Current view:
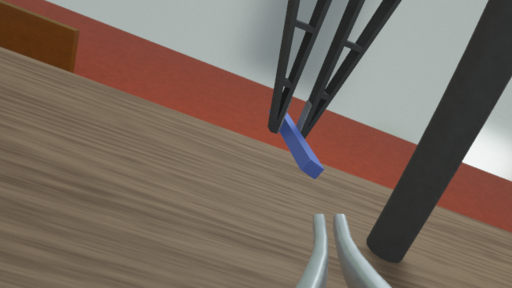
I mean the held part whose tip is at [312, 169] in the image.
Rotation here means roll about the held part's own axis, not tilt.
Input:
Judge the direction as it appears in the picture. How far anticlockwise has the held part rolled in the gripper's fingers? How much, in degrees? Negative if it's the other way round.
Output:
-21

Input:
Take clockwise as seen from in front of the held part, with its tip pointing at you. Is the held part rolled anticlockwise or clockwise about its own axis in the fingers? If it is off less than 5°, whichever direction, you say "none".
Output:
Clockwise
